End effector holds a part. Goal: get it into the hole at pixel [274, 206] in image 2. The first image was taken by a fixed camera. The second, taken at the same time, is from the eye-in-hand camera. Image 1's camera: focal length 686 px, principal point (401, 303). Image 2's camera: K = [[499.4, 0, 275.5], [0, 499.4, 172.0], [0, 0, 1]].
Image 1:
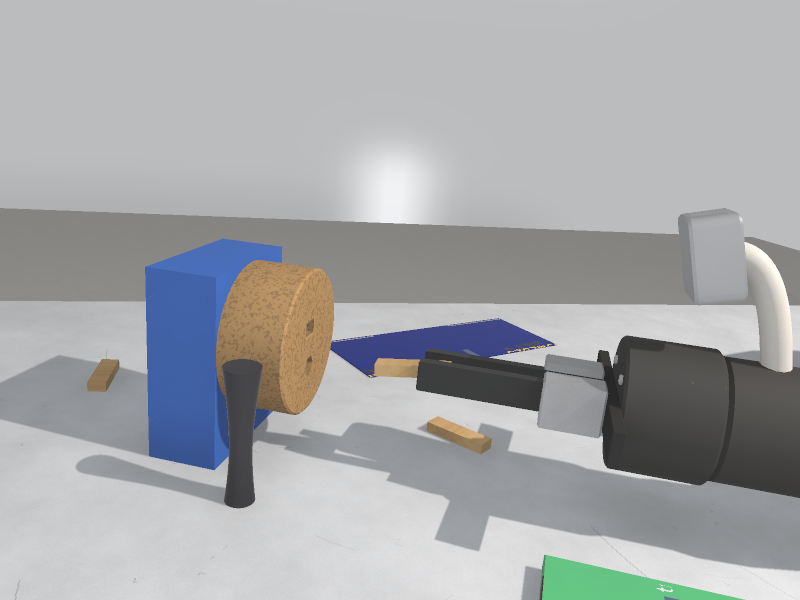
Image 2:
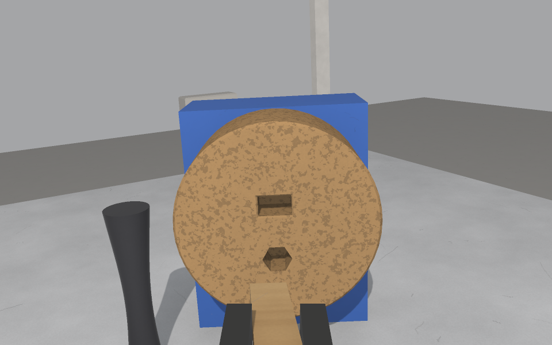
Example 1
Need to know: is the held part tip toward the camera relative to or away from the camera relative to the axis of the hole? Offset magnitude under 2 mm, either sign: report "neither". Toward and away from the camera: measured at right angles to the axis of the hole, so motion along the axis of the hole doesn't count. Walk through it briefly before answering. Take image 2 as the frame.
Image 2: tip at (268, 292), hole at (274, 206)
Image 1: tip at (376, 367), hole at (310, 328)
Let g be the gap along the axis, d the offset away from image 2's camera, and s the offset to the right in image 2
s ≈ -1.7 mm
In image 2 it looks 27.8 mm out along the axis: 0.33 g + 0.94 d + 0.01 s = 27.8
In image 1 it looks 39.1 mm out along the axis: 0.95 g + 0.09 d + 0.3 s = 39.1
Solving: g = 40.2 mm, d = 15.5 mm
Answer: away
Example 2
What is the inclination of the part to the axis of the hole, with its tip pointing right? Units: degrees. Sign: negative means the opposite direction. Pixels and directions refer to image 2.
-4
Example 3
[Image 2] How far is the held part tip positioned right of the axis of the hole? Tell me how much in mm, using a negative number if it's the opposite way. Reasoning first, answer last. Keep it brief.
Tip at (268, 292), hole at (274, 206)
Gap along the axis ≈ 40.3 mm
Pushed straight in, it lands at (269, 242)
Its miss has a component of 4.4 px left
Scale that way ≈ 2.52 px/mm
Offset = 4.4 / 2.52 = 1.7 mm
Answer: -1.7
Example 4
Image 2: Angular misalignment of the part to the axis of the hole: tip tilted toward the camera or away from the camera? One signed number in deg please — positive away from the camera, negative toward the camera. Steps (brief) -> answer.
If it were straight, the part would be seen about 29° from end-on
It's seen about 23° from end-on
Its tail end leans 29 - 23 = 6° toward the camera, so its tip points away from the camera
Answer: 6
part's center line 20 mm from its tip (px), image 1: (412, 368)
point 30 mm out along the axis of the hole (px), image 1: (361, 336)
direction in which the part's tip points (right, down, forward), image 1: [-0.99, -0.03, 0.15]
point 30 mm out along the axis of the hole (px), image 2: (274, 235)
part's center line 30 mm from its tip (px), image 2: (275, 337)
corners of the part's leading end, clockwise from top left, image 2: (249, 283), (286, 282), (286, 301), (250, 303)
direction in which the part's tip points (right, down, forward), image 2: [-0.08, -0.16, 0.98]
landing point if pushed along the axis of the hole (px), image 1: (307, 355)
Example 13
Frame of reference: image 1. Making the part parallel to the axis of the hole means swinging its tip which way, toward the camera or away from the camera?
away
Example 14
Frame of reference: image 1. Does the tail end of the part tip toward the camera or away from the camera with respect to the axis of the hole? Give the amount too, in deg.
away, 2°
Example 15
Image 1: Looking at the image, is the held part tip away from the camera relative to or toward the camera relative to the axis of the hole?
away
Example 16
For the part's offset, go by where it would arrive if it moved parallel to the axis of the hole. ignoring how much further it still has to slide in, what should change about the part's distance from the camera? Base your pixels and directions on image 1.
make it closer
